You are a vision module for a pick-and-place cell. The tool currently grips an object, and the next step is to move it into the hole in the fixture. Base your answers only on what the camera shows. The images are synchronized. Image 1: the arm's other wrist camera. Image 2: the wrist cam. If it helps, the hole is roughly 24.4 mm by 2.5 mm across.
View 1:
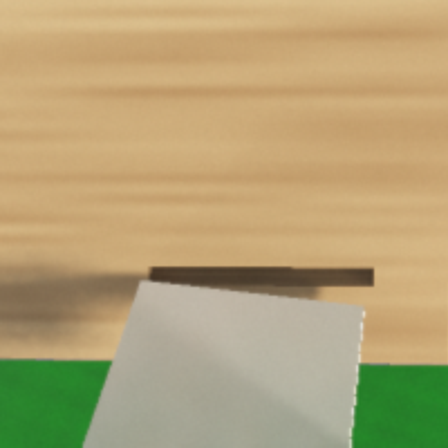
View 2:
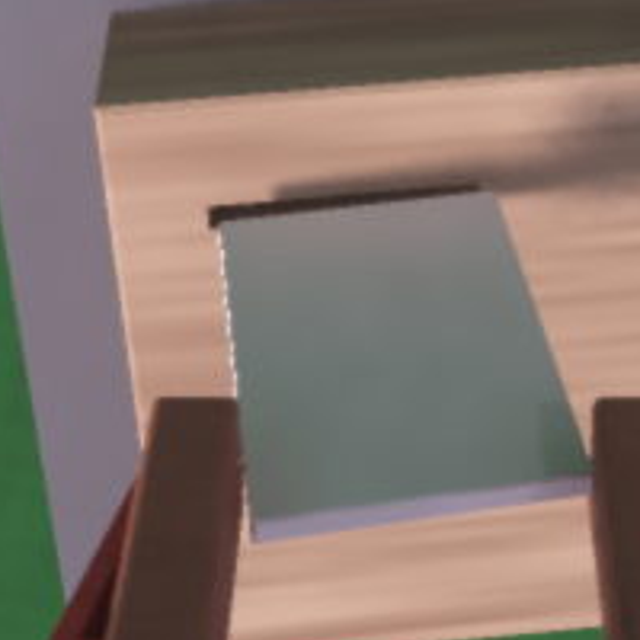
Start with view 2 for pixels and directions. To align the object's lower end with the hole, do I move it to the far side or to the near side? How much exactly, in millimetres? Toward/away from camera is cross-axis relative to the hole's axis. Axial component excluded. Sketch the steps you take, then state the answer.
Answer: View 2: leading end at [358, 214], hole at [346, 206]
View 1: leading end at [251, 299], hole at [260, 276]
Let g be the gap along the axis, d the offset away from view 2's camera, and s the offset to the right in view 2
s ≈ 1.0 mm
In view 2 it looks 0.8 mm out along the axis: 0.62 g + 0.79 d = 0.8
In view 1 it looks 2.5 mm out along the axis: 0.61 g - 0.79 d + 0.05 s = 2.5
Solving: g = 2.6 mm, d = -1.1 mm
Final answer: far side, 1.1 mm

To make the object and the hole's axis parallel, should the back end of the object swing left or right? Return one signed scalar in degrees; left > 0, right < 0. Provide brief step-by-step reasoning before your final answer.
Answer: Leading end at [358, 214]
30 mm back along its center line: [420, 487]
If it were straight, that would be at [376, 492]
The difference has a component of 44.8 px right
At about 14.35 px/mm, that's 44.8 / 14.35 = 3.1 mm
Its back end leans asin(3.1 / 30) = 6° that way, so its leading end points left
Final answer: 6

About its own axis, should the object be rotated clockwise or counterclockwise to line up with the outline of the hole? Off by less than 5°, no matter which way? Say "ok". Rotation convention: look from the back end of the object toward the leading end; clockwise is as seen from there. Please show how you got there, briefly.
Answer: Across its leading end, its midline runs from [219, 230] to [494, 199]
Matched to the hole, that would run from [219, 236] to [494, 193]
So it's rolled about 3° clockwise
Final answer: ok
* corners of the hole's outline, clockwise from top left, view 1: [148, 266], [374, 267], [374, 287], [149, 285]
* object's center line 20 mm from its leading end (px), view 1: [220, 436]
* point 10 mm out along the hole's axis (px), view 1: [257, 338]
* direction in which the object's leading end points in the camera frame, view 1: [0.18, -0.37, 0.91]
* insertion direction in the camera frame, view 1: [0.07, -0.37, 0.93]
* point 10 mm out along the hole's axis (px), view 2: [351, 284]
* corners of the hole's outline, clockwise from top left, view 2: [206, 206], [484, 183], [485, 206], [209, 229]
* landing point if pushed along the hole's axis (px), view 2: [357, 195]
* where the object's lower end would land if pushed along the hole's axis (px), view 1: [252, 284]

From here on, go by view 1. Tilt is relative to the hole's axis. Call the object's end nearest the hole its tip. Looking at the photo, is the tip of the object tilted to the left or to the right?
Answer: To the right.

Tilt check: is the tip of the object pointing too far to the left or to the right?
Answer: right
